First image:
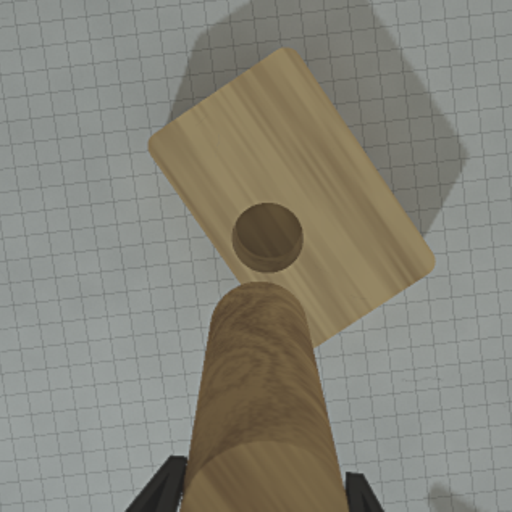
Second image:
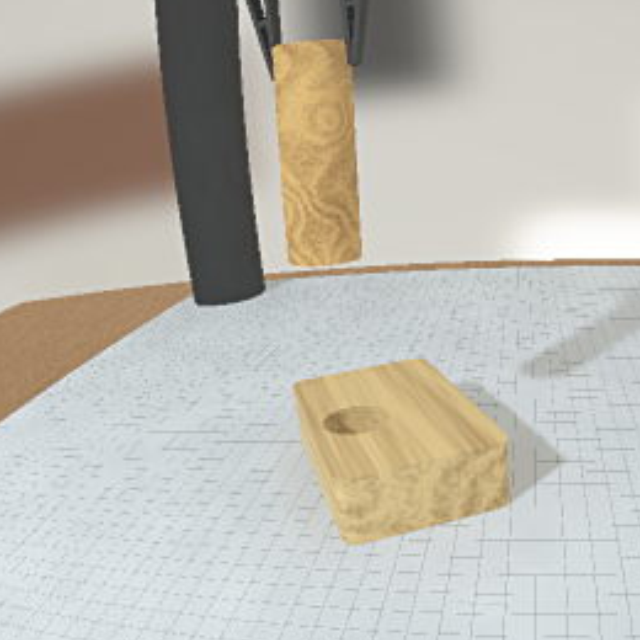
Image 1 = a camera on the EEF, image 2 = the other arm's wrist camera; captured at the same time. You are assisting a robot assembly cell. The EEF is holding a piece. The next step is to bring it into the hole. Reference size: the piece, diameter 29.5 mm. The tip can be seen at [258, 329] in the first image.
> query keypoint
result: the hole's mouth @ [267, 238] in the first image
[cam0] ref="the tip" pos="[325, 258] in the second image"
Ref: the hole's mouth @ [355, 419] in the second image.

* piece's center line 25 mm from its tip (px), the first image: [259, 366]
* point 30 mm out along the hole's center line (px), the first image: [265, 258]
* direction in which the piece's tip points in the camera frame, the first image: [-0.05, -0.08, 1.00]
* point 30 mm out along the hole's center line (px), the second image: [347, 356]
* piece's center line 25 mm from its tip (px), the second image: [320, 196]
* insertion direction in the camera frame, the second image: [0.09, 0.90, 0.43]
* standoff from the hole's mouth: 75.3 mm
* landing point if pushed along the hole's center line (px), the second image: [347, 428]
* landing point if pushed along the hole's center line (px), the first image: [266, 258]
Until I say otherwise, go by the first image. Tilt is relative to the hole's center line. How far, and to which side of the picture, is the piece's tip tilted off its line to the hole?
3.0° to the left
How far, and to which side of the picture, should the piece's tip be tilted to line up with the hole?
3.0° to the right
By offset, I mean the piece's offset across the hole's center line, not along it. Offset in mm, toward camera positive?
-8.5 mm
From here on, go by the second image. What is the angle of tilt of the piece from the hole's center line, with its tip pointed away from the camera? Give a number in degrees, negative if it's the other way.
+1.3
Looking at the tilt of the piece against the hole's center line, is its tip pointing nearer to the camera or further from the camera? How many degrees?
1.3 deg further
